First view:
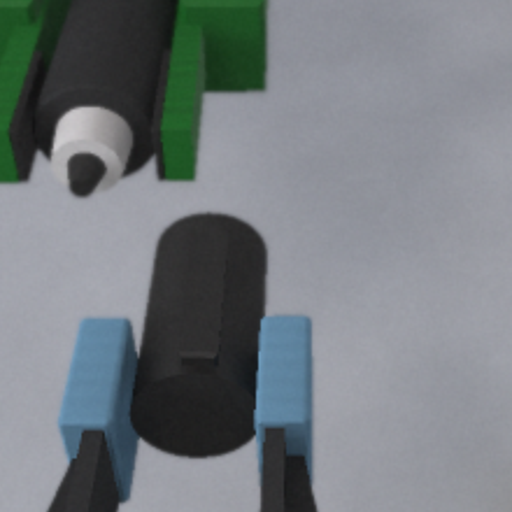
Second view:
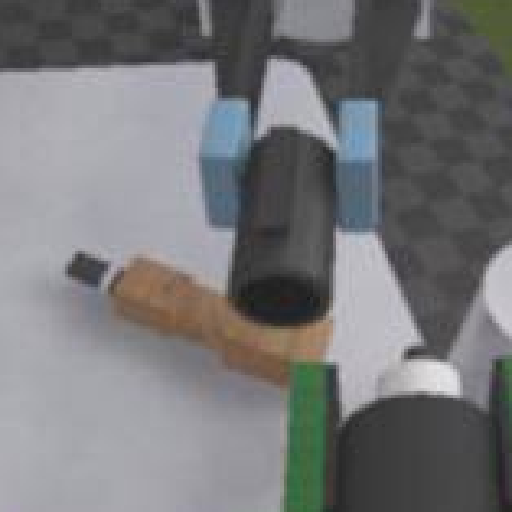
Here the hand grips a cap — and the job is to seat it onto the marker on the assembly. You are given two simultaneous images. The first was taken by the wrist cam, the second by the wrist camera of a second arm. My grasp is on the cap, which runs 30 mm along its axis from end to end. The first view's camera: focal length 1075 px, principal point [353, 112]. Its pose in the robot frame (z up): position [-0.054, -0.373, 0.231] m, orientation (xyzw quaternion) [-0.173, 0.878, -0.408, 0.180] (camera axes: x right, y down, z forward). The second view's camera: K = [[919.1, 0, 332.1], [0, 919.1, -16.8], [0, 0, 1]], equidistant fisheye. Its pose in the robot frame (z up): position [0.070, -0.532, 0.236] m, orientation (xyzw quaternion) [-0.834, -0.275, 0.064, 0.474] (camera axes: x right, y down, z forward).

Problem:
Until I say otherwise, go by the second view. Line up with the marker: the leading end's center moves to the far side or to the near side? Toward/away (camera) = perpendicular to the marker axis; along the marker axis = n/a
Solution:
Near side
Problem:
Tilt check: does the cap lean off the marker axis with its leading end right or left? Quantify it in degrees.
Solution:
Right, 0.7°
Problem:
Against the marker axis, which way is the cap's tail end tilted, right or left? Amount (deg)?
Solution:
Left, 0.7°
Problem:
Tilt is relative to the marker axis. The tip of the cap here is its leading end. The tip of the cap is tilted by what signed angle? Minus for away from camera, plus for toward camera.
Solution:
-1.9°
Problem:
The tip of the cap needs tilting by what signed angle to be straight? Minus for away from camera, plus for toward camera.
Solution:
+1.9°
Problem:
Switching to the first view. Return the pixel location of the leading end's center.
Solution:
[212, 252]
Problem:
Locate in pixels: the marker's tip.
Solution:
[81, 188]
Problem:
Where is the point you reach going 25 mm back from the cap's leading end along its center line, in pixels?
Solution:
[198, 387]
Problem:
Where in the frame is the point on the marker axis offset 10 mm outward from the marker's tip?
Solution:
[69, 234]
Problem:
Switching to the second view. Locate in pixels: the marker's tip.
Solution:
[417, 352]
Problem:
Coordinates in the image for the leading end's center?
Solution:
[279, 301]
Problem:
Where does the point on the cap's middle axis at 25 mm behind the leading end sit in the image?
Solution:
[290, 183]
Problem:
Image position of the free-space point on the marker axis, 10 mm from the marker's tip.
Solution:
[416, 297]
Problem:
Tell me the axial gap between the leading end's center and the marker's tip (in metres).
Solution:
0.011 m
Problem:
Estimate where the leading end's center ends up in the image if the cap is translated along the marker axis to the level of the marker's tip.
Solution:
[272, 360]
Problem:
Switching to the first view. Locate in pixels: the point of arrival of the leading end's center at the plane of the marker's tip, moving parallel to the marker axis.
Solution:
[217, 201]
